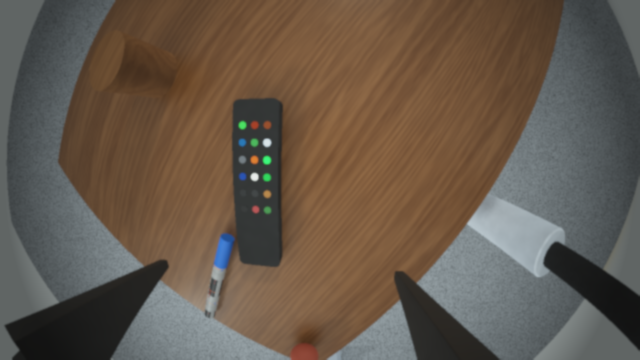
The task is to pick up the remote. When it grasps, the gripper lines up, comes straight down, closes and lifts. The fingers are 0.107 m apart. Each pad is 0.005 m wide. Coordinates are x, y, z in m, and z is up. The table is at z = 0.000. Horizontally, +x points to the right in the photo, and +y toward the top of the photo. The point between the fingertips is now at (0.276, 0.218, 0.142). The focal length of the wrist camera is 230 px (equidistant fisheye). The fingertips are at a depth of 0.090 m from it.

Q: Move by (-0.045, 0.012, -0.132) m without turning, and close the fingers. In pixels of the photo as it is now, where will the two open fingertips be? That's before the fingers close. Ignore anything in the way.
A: (206, 181) and (308, 181)

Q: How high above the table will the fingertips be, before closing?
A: 0.010 m

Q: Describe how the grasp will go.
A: It's held firmly, and lifts cleanly.

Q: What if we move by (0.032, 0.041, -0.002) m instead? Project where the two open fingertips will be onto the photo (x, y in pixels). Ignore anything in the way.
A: (210, 182) and (470, 180)

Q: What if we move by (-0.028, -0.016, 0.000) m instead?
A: (140, 278) and (328, 304)

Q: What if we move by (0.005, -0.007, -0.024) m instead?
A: (199, 254) and (390, 260)

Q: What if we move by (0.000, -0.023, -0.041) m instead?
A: (209, 262) and (372, 267)
